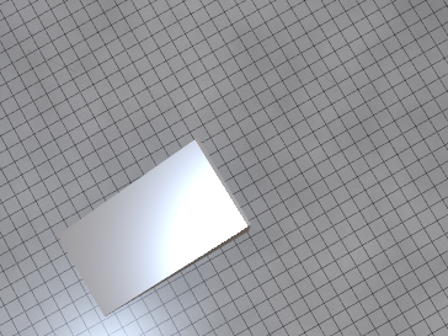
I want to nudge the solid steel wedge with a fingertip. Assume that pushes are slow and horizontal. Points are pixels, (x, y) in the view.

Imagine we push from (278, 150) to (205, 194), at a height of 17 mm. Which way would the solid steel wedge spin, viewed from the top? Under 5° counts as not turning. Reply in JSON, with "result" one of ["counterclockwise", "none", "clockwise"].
{"result": "none"}
